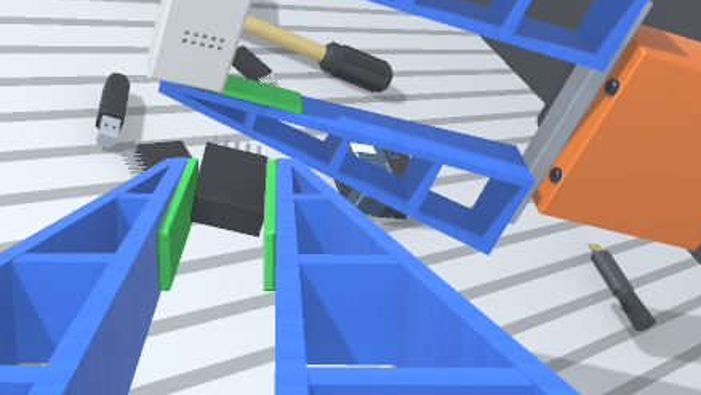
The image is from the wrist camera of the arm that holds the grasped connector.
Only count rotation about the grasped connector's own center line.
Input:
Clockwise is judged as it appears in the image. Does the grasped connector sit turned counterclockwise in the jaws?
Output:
no
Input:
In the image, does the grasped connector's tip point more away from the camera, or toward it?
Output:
away
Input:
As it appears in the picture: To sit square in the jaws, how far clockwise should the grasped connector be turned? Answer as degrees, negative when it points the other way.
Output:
-14.8
